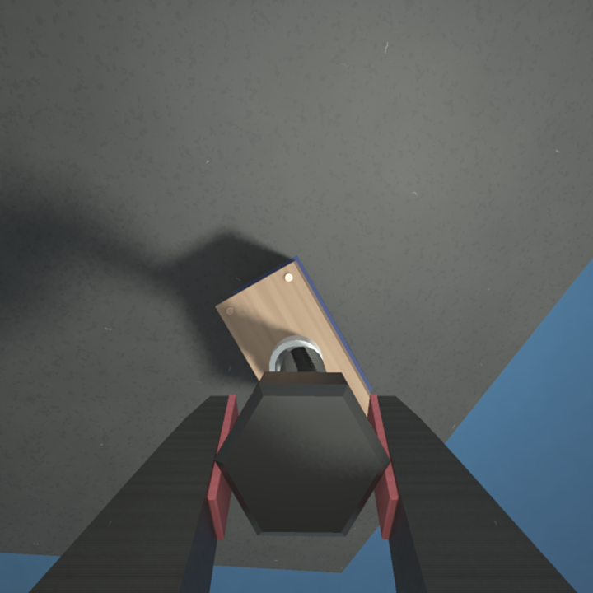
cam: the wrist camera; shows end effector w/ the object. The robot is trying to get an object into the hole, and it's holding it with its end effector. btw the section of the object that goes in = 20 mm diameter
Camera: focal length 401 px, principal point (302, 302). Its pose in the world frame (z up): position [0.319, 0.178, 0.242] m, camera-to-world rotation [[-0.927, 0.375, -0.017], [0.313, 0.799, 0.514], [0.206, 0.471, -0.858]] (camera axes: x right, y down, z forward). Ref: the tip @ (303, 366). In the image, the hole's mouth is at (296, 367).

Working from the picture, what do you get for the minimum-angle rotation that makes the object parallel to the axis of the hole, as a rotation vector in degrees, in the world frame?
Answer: [-5, 2, 1]
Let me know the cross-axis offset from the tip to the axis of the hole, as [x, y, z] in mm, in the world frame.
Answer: [3.2, -0.3, -0.3]
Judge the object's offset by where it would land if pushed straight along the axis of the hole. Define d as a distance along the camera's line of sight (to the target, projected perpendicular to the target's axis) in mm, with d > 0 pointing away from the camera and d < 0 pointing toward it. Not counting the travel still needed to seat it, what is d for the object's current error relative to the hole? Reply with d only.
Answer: -0.9
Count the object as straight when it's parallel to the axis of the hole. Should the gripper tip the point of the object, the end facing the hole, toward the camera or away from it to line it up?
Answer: Toward the camera
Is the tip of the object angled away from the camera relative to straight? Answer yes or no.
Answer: yes
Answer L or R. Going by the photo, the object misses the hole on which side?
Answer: R
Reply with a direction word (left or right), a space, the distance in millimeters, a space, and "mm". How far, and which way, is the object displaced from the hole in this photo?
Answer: right 3.1 mm
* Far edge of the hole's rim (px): (295, 387)
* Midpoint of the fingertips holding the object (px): (302, 414)
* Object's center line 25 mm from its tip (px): (302, 377)
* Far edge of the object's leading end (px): (302, 385)
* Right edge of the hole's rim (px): (317, 367)
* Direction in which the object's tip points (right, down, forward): [0.00, -0.02, 1.00]
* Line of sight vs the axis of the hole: 16°
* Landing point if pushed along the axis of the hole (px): (303, 365)
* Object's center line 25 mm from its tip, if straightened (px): (303, 383)
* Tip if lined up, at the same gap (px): (296, 368)
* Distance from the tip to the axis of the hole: 3.3 mm
